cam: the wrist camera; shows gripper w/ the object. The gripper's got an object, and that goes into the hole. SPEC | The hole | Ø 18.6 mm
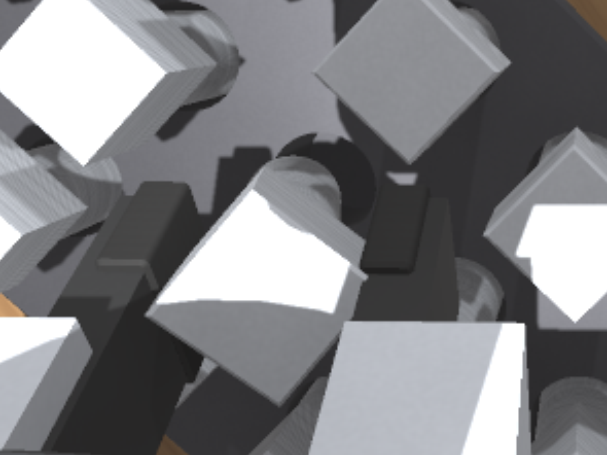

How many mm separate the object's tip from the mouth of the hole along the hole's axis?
5 mm
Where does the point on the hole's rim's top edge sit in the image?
(319, 132)
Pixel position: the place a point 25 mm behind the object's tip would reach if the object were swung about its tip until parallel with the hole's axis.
(239, 237)
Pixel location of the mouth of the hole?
(322, 185)
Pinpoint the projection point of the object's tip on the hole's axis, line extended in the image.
(315, 190)
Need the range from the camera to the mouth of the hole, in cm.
16.8 cm
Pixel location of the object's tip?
(294, 200)
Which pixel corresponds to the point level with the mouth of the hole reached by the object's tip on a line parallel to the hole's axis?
(302, 194)
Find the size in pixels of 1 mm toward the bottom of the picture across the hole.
5.7
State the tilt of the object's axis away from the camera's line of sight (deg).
11 deg
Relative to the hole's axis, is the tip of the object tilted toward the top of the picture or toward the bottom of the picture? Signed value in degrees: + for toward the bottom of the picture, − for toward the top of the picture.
1
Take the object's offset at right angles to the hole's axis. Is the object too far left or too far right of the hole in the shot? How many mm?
Left, 4 mm
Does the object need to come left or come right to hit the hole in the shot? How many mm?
Right, 4 mm
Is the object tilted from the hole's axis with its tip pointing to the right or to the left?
Left
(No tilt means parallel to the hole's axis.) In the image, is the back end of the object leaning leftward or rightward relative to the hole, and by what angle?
Rightward, 15°
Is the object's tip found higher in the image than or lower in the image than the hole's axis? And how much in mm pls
Lower, 2 mm
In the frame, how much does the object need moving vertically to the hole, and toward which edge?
2 mm, toward the top edge
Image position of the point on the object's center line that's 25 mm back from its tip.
(284, 233)
